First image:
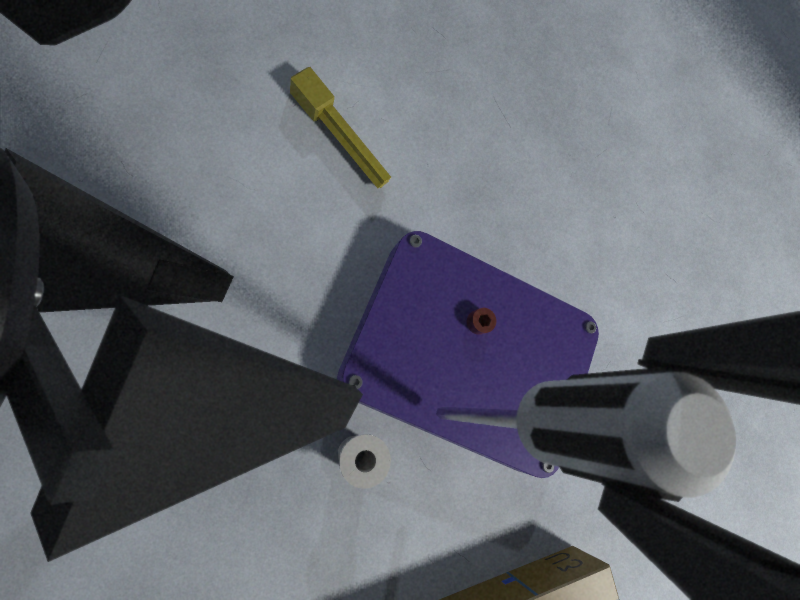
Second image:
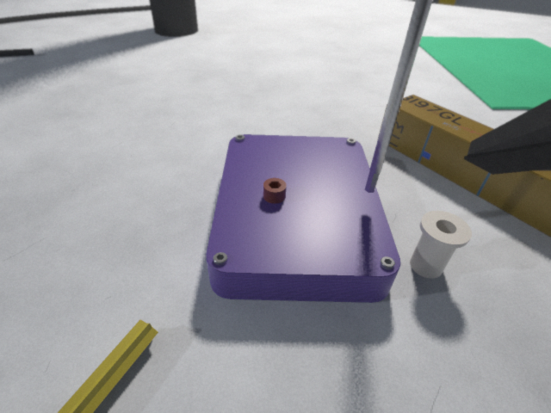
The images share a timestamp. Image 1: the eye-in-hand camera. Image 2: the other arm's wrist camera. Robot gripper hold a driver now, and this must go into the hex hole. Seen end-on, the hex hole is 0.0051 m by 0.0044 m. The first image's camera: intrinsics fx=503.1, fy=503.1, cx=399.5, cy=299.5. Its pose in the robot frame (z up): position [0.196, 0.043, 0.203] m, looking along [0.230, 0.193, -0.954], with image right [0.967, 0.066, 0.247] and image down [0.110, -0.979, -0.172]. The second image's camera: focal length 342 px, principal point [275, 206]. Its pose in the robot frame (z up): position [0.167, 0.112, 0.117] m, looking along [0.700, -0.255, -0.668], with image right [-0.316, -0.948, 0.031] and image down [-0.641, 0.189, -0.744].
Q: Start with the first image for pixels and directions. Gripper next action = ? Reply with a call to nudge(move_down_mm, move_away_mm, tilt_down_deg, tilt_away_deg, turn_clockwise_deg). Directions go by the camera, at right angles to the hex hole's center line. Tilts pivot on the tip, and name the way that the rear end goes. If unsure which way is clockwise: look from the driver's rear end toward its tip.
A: nudge(-31.0, 22.5, 1, 1, 5)
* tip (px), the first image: [441, 412]
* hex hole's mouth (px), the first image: [484, 320]
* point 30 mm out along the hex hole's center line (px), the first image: [523, 307]
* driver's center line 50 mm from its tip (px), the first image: [499, 417]
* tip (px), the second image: [369, 190]
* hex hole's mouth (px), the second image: [274, 184]
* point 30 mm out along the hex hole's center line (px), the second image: [277, 118]
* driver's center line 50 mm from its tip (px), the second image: [405, 64]
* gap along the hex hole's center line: 1.7 mm
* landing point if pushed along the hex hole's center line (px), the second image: [368, 193]
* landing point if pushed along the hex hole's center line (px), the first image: [439, 412]

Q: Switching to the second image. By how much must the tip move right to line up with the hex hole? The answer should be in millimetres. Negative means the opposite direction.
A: -38.2

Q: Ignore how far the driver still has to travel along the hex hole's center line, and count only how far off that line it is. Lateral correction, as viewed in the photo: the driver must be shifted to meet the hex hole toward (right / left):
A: Left
